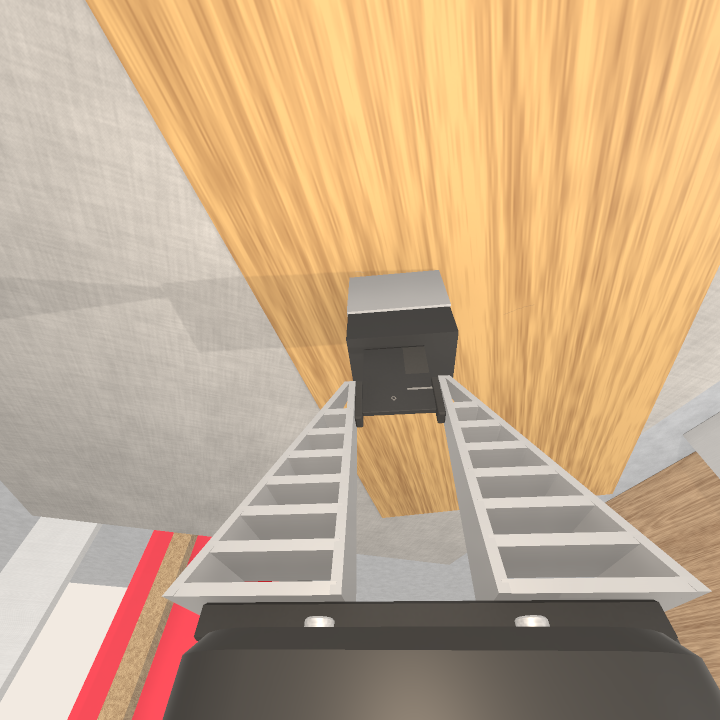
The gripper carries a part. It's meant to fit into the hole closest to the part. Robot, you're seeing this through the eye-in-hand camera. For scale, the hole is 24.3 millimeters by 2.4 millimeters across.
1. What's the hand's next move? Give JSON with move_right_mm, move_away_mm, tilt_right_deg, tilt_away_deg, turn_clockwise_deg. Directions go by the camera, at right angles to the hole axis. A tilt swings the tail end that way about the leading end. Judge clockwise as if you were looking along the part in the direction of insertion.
{"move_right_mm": 0.0, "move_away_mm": 0.0, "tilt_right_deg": 0, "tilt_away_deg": 0, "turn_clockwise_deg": 0}
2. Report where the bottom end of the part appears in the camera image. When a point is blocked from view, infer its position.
(393, 349)
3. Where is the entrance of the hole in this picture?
(393, 349)
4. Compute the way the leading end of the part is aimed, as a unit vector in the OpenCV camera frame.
[0.02, -0.67, 0.74]
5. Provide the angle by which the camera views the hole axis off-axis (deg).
40°
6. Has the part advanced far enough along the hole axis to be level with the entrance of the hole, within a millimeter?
yes
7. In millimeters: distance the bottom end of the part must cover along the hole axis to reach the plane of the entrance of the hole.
0 mm
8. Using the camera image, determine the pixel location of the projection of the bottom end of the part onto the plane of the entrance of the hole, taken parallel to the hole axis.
(393, 349)
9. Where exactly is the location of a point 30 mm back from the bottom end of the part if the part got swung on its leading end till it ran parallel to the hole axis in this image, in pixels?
(399, 408)
